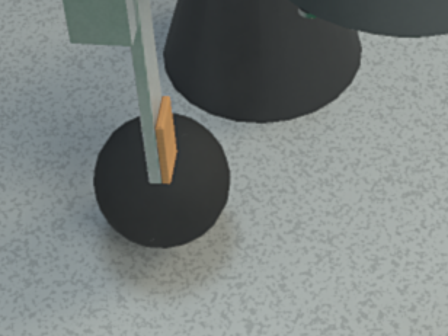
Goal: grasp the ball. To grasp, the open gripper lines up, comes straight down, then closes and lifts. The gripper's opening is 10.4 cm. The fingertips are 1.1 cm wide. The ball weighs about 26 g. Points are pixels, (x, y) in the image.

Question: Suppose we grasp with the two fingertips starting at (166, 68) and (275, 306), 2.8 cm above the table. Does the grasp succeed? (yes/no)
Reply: no
